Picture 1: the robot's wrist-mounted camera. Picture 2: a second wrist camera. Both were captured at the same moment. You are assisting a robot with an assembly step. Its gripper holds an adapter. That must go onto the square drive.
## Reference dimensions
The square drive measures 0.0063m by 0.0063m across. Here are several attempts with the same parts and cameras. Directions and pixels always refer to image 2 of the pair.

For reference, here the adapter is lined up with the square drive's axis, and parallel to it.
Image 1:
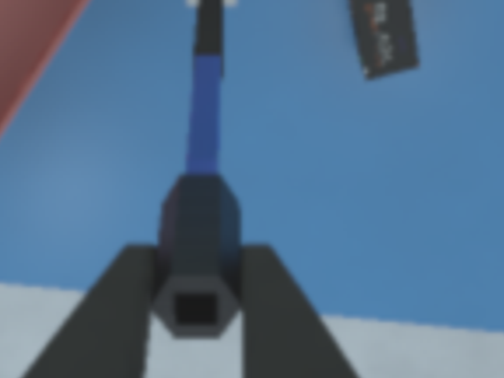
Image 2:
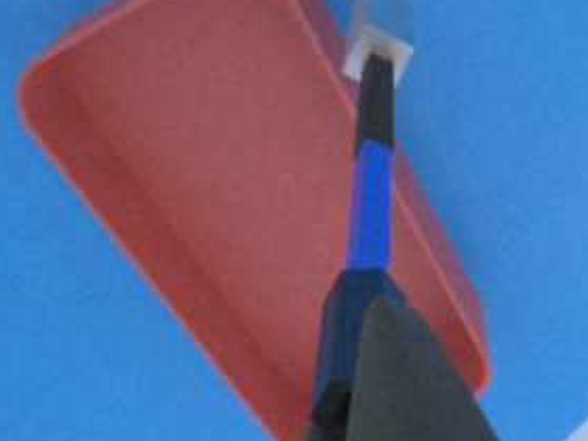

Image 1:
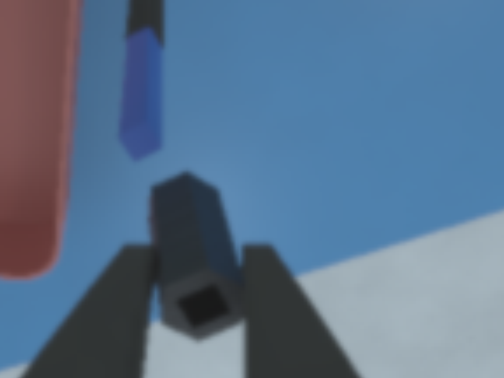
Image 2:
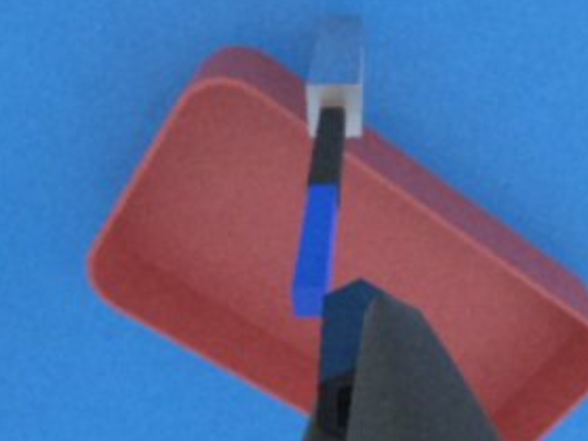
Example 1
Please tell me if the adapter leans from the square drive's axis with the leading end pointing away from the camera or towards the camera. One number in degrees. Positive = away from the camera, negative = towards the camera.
5
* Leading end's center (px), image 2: (358,315)

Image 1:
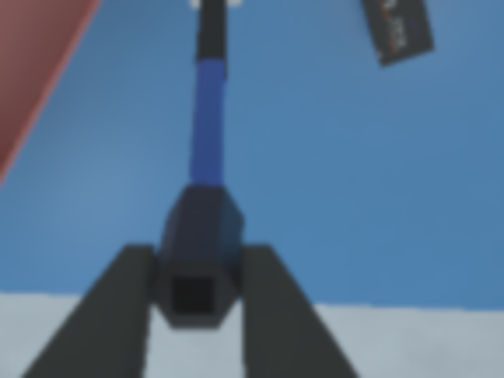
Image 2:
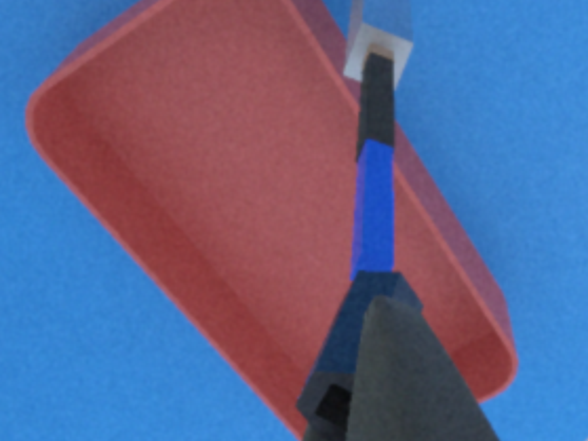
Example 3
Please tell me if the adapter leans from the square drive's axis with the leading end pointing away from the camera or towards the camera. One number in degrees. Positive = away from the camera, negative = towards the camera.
2
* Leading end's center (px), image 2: (382,302)
